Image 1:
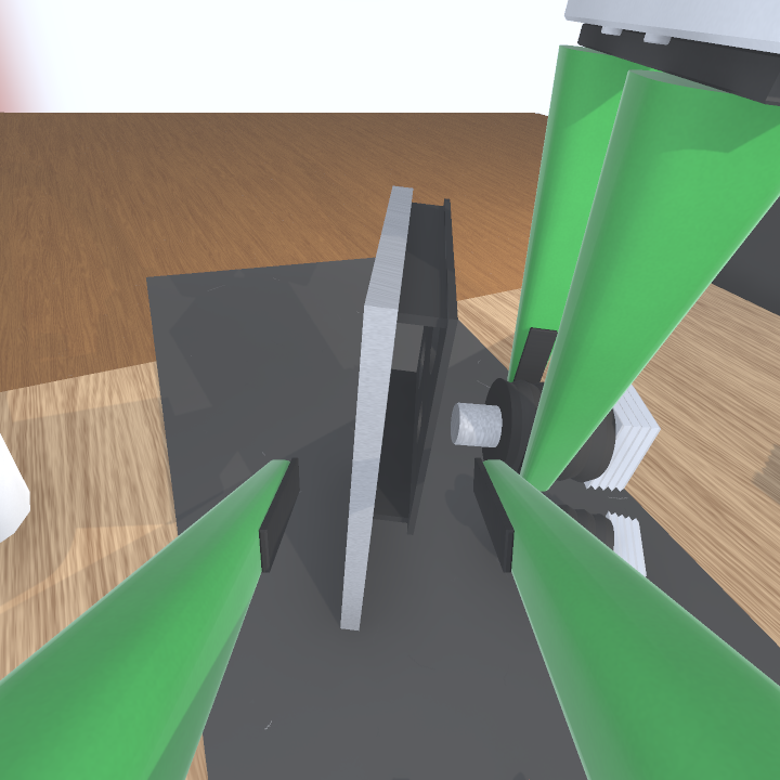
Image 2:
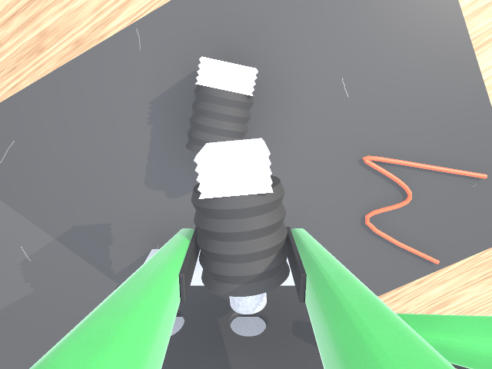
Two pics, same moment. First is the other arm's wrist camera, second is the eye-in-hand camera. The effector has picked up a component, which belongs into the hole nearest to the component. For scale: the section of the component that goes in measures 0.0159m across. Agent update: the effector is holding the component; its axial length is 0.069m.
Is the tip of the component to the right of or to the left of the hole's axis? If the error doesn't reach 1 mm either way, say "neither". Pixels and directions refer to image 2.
neither

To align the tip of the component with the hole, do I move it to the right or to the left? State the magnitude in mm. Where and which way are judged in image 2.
0.1 mm left

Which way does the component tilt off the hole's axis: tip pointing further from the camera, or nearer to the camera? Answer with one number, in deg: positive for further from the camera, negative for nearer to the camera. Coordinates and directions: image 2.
-1.3

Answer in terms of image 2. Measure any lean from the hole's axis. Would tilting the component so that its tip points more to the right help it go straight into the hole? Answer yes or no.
no

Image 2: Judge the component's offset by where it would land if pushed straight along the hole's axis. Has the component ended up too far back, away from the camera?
No
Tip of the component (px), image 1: [455, 423]
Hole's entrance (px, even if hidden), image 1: [425, 423]
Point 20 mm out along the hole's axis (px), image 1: [477, 429]
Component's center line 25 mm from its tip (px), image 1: [519, 428]
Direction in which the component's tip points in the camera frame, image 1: [-0.99, -0.09, -0.08]
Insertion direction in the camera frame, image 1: [-0.99, -0.12, 0.00]
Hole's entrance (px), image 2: [248, 322]
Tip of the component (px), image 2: [248, 303]
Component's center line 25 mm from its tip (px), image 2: [243, 250]
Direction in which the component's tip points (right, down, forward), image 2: [0.09, 0.97, 0.24]
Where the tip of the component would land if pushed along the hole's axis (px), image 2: [248, 324]
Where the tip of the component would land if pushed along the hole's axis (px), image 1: [426, 419]
